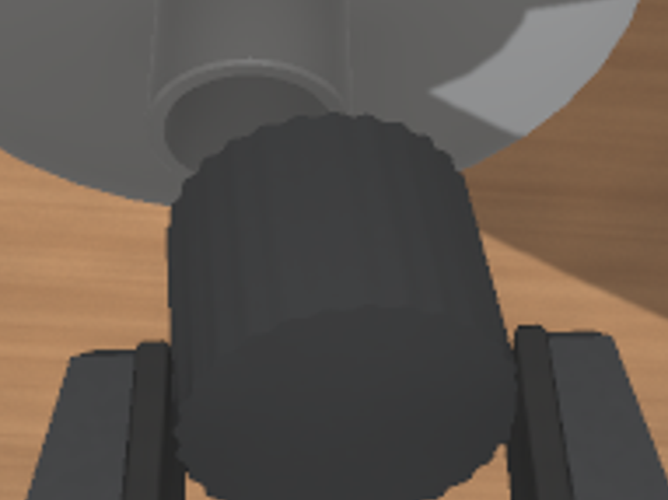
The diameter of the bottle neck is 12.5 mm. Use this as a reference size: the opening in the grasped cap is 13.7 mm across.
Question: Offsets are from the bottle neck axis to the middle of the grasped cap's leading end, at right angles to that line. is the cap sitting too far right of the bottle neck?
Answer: yes

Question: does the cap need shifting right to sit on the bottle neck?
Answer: no

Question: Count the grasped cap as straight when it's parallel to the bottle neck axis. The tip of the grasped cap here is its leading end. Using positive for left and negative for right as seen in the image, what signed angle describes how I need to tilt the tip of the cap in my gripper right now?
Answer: -5.3°

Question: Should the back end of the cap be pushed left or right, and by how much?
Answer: Left, 5.3°

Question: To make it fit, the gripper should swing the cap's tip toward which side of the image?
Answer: Right

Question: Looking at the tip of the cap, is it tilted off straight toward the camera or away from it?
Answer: Away
